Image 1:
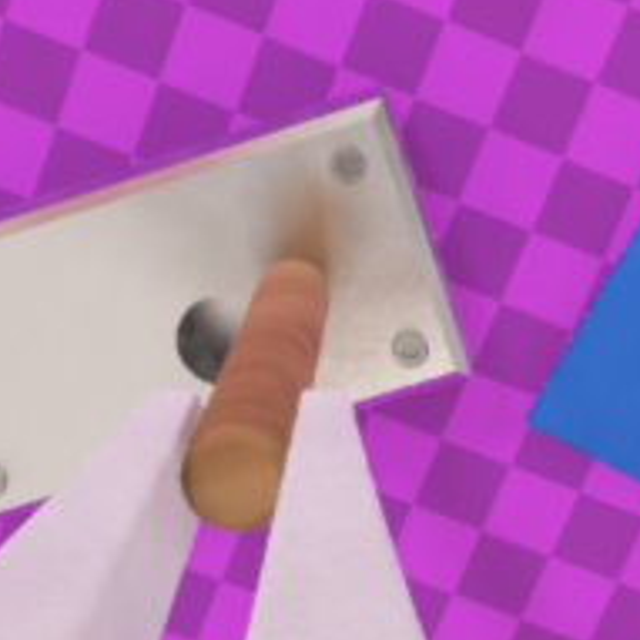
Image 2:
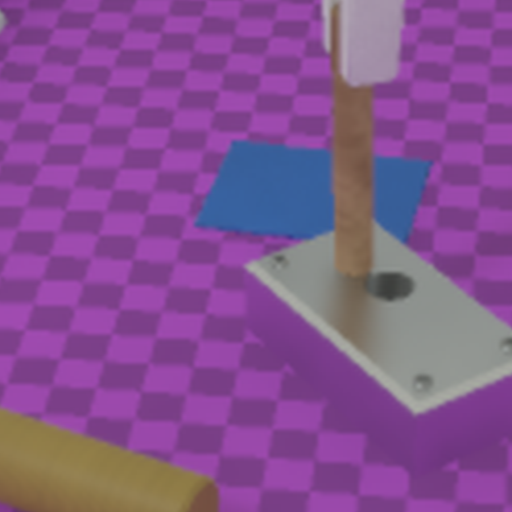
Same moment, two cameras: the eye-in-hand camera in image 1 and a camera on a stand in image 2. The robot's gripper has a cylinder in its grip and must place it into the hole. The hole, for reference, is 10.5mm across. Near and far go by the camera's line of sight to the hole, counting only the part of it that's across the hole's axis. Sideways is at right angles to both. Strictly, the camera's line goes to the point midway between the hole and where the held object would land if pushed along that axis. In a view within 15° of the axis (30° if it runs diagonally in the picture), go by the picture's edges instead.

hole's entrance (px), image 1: (222, 341)
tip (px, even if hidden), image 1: (293, 295)
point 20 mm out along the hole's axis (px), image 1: (199, 393)
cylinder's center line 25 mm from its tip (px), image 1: (276, 352)
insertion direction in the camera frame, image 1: [0.00, -0.29, 0.96]
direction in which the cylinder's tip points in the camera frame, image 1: [0.00, -0.28, 0.96]
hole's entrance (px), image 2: (390, 285)
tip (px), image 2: (354, 268)
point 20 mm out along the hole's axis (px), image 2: (391, 205)
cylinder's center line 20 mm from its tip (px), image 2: (353, 188)
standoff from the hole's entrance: 0.2 mm
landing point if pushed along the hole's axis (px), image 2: (354, 268)
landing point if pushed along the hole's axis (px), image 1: (294, 294)
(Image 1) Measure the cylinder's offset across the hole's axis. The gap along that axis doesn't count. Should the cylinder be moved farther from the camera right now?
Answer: Yes
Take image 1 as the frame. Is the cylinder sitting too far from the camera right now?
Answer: No
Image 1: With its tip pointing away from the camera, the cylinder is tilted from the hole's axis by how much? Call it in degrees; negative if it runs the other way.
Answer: 1
